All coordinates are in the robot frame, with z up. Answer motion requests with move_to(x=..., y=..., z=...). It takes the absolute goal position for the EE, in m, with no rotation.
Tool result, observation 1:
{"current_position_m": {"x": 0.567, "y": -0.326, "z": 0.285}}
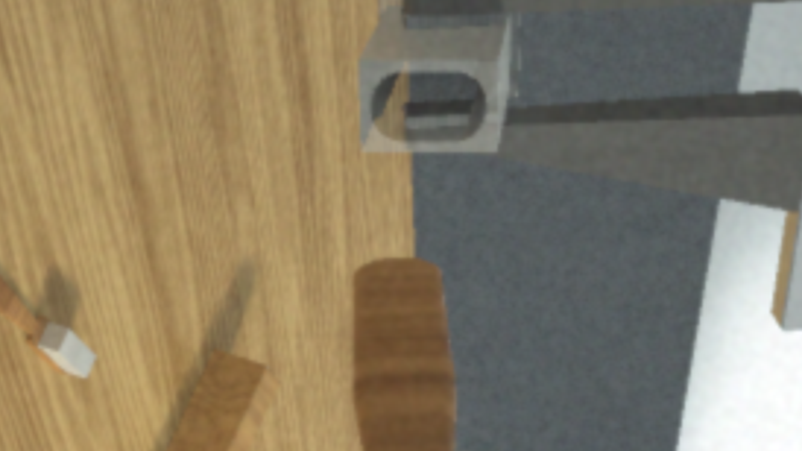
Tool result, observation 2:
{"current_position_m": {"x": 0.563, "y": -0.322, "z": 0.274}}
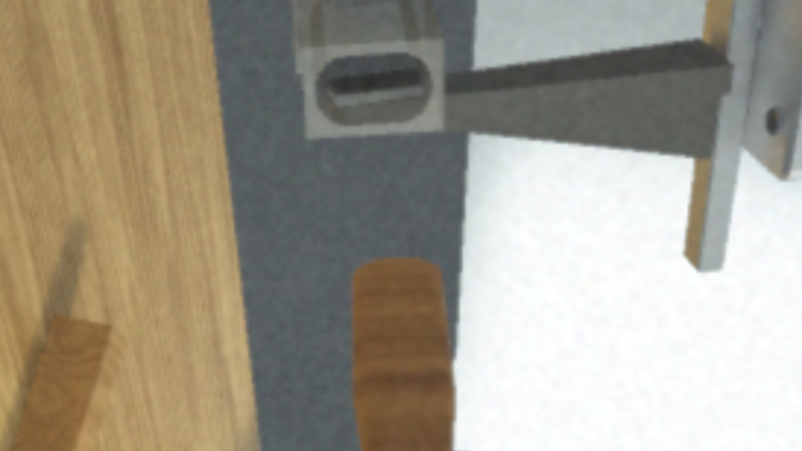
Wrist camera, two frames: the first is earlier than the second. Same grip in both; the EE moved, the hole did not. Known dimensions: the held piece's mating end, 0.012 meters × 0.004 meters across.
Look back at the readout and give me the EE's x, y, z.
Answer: {"x": 0.563, "y": -0.322, "z": 0.274}
